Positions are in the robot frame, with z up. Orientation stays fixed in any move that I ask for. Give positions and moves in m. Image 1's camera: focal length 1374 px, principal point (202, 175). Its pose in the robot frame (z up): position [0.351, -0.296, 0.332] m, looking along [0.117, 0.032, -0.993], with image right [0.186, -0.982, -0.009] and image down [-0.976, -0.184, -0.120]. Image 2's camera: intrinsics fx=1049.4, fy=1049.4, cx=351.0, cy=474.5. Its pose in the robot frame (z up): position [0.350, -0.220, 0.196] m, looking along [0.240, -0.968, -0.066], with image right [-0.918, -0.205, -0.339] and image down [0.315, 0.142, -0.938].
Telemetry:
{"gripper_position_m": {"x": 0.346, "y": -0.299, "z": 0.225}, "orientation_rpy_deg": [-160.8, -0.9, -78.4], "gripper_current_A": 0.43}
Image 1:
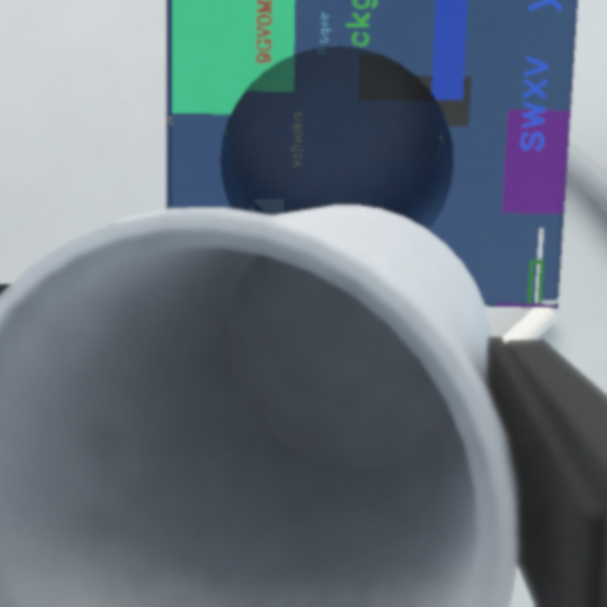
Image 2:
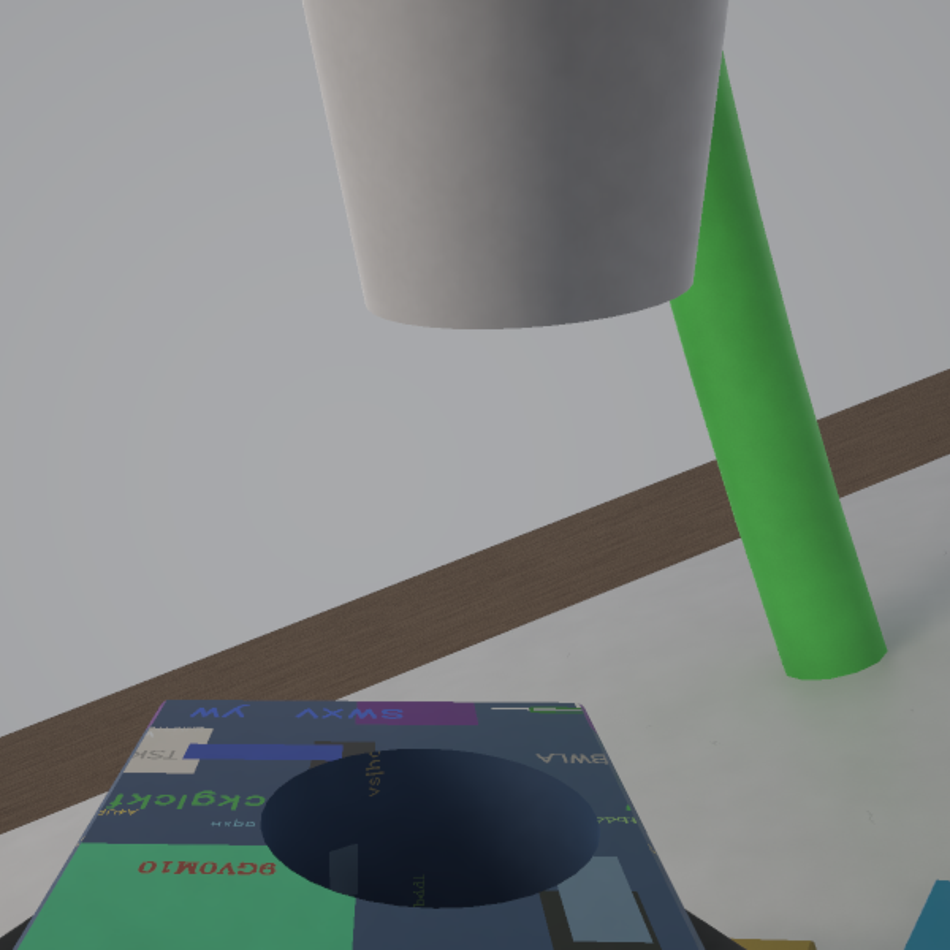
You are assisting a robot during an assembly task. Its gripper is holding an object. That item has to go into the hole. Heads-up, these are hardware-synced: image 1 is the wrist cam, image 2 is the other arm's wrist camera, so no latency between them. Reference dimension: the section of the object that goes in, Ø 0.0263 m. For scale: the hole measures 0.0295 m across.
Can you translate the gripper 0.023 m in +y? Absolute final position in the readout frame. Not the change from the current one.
{"x": 0.346, "y": -0.276, "z": 0.225}
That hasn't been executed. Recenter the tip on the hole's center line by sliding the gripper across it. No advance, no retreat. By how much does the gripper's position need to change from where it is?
{"x": 0.007, "y": 0.002, "z": 0.003}
